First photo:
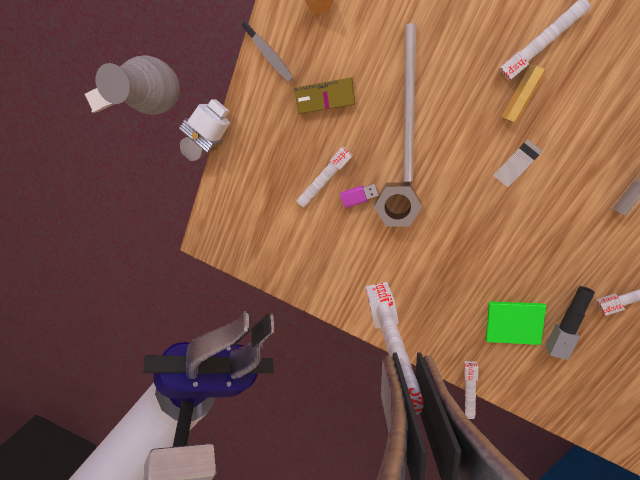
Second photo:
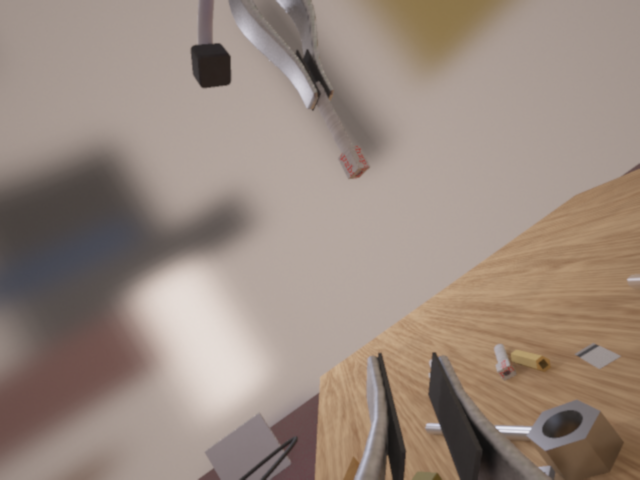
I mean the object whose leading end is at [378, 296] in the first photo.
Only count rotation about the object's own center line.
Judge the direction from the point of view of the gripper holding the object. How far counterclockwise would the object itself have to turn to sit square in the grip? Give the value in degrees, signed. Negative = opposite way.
-12.5
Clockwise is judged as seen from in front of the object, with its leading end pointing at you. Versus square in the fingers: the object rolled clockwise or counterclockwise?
Clockwise
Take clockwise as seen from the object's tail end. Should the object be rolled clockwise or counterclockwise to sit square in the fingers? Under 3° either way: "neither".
Clockwise
